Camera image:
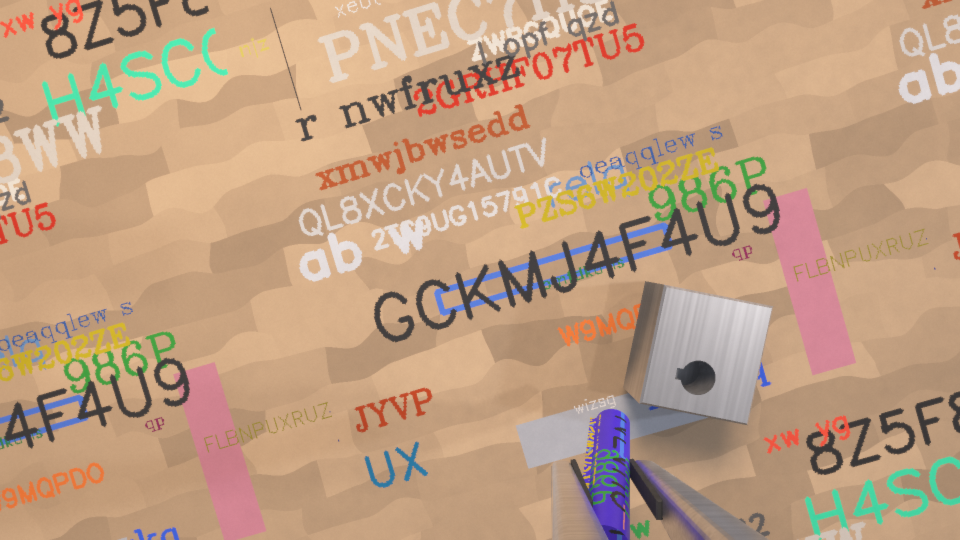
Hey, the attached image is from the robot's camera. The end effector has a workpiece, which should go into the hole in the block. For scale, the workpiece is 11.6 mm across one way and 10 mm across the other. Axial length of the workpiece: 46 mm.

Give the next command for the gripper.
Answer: Swing the workpiece's back end 14° to the right and 16° toward the top of the picture, pivoting on its tip. Turn it 12° clockwise, as seen from its back end. Shift the workpiece 30.2 mm to the right and 10.8 mm toward the top of the picture. Then push it straight in.
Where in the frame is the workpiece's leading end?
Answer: (612, 423)
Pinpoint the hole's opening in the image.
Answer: (698, 377)
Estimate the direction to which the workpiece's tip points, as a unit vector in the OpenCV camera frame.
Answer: [0.26, -0.30, 0.92]
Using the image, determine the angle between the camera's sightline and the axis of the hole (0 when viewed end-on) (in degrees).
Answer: 24°
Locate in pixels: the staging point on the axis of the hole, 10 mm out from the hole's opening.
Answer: (711, 385)
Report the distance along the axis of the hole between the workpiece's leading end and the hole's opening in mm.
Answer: 13.0 mm
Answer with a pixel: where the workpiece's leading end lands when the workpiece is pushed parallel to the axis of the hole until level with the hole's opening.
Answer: (603, 410)
